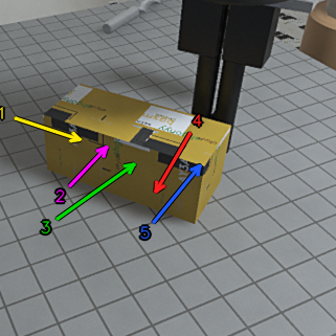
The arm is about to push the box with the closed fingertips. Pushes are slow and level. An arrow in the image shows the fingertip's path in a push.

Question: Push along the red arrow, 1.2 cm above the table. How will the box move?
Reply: It slides, and turns clockwise by about 45° (seen from above).
